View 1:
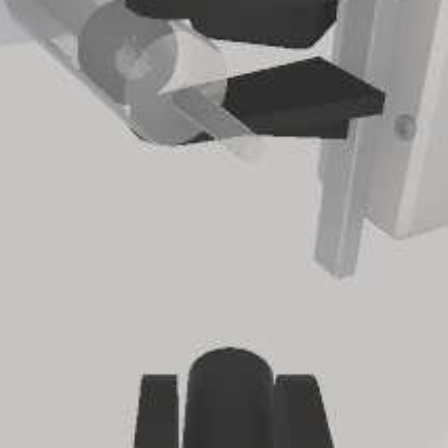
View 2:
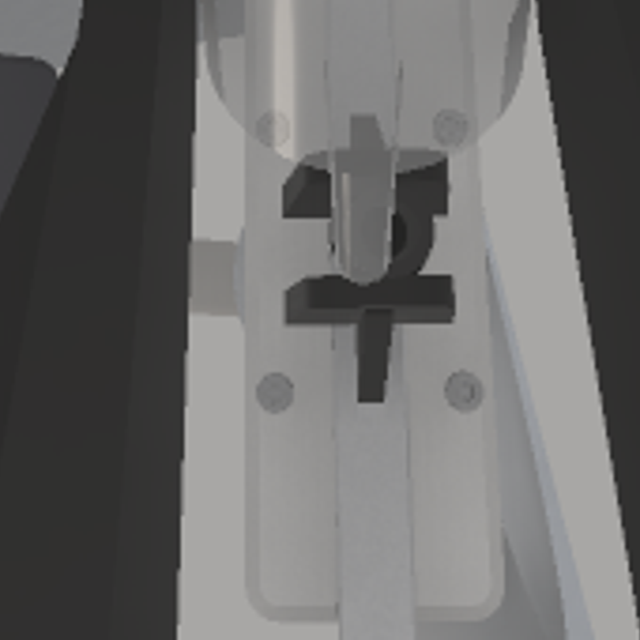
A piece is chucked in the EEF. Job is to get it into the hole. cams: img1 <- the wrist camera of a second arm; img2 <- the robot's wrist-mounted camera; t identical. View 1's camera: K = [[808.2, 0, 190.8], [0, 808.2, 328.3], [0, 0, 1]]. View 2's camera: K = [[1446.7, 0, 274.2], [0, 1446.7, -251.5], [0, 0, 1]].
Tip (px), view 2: [362, 258]
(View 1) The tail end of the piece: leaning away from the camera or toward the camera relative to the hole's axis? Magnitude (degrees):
Toward, 1°
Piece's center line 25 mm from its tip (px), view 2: [363, 27]
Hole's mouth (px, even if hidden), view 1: [230, 380]
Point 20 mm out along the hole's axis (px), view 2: [401, 227]
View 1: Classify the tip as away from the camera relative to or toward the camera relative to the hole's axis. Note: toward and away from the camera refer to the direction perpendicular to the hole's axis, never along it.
Toward
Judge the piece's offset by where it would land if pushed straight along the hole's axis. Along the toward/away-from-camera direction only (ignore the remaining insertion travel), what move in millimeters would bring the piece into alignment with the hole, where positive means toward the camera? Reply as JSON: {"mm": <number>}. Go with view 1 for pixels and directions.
{"mm": -4.0}
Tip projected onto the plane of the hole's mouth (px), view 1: [256, 350]
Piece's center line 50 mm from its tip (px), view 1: [112, 40]
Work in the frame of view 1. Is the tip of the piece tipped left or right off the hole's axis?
Right
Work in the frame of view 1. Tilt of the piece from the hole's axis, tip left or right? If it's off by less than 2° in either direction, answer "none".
Right
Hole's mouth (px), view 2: [390, 230]
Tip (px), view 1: [254, 150]
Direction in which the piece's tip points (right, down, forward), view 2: [0.03, 0.77, 0.64]
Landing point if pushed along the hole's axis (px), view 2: [349, 257]
